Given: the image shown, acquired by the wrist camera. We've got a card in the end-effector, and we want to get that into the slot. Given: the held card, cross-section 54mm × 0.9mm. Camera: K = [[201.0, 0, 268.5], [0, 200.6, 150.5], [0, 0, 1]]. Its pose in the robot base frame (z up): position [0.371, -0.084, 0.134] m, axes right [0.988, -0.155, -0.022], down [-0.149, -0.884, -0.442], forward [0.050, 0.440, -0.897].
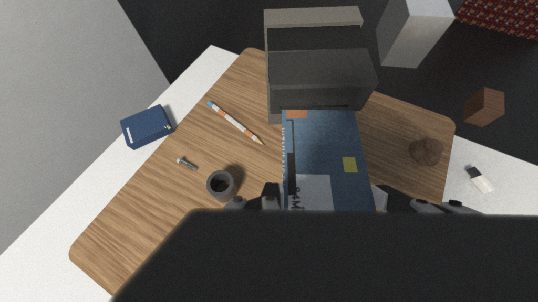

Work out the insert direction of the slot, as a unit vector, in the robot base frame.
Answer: [0.13, 0.99, 0.00]
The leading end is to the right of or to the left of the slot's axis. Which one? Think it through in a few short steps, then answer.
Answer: Leading end at [317, 110], slot at [314, 106]
Gap along the axis ≈ 9.1 mm
Pushed straight in, it lands at [316, 100]
Its miss has a component of 3.0 px right
Scale that way ≈ 1.31 px/mm
Offset = 3.0 / 1.31 = 2.3 mm
Answer: Right
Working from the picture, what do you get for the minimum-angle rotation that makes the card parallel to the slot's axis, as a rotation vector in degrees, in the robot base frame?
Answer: [2, 0, 3]
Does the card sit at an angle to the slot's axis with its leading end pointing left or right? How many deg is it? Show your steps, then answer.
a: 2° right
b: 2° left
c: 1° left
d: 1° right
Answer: Leading end at [317, 110]
50 mm back along its center line: [324, 171]
If it were straight, that would be at [327, 172]
The difference has a component of 2.8 px left
At about 1.62 px/mm, that's 2.8 / 1.62 = 1.7 mm
Its back end leans asin(1.7 / 50) = 2° that way, so its leading end points right
Answer: a
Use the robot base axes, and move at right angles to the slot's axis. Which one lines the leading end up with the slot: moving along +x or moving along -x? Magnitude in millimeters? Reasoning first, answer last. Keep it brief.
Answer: Move right ≈ -2.3 mm, along [0.95, -0.13, 0.27]
Move to the far side ≈ 7.2 mm, along [0.27, -0.04, -0.96]
x: -2.3 × 0.95 + 7.2 × 0.27 = -0.2 mm
Answer: 0.2 mm -x
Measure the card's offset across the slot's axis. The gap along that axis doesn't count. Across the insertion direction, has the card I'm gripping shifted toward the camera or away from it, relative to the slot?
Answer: It has shifted toward the camera.
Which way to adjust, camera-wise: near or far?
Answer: Far.
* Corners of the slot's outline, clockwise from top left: [279, 106], [349, 104], [348, 107], [279, 109]
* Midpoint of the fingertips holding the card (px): [325, 191]
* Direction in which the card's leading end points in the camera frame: [0.02, -0.88, 0.47]
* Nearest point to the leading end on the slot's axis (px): [315, 116]
